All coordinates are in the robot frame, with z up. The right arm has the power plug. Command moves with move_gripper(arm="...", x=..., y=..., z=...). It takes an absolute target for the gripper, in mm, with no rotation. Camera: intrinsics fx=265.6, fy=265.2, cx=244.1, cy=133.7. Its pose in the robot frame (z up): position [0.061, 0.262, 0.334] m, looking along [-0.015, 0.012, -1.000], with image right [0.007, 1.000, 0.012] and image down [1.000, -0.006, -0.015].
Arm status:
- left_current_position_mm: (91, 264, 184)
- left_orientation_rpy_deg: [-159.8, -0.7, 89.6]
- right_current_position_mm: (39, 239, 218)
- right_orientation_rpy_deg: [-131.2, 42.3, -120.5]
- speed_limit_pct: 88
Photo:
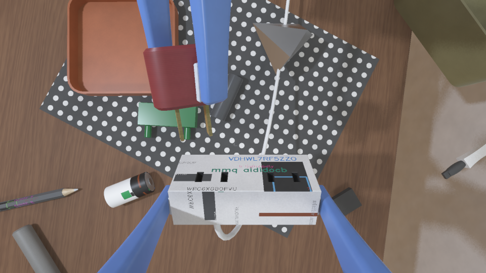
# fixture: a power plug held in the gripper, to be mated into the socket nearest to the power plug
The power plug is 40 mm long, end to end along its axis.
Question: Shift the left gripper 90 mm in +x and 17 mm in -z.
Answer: move_gripper(arm="left", x=181, y=264, z=167)

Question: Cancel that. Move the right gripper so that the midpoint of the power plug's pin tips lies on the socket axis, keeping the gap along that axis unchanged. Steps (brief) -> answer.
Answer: Now at (39, 239, 218)
Move by (-1, 6, -2)
x: 39 - 1 = 38
y: 239 + 6 = 245
z: 218 - 2 = 216
Answer: move_gripper(arm="right", x=38, y=245, z=216)
